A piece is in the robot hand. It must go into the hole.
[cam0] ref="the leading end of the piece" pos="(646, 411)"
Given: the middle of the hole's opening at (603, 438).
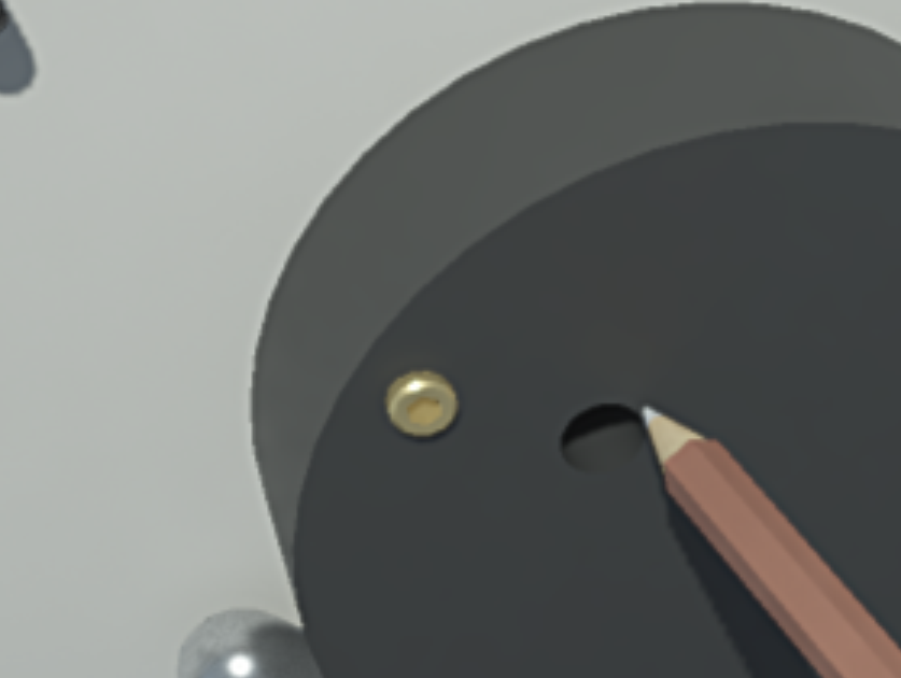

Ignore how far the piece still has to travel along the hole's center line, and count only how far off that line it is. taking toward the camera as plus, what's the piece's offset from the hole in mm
+2.0 mm
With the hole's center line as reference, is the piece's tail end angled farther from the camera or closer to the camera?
Farther
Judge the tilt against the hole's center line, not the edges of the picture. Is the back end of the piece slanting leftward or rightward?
It slants rightward.
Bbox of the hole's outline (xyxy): [560, 403, 645, 473]
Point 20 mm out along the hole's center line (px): (657, 553)
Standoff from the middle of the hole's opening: 1.1 mm
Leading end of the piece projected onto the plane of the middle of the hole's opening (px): (643, 405)
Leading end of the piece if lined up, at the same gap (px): (606, 444)
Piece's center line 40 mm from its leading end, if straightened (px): (768, 653)
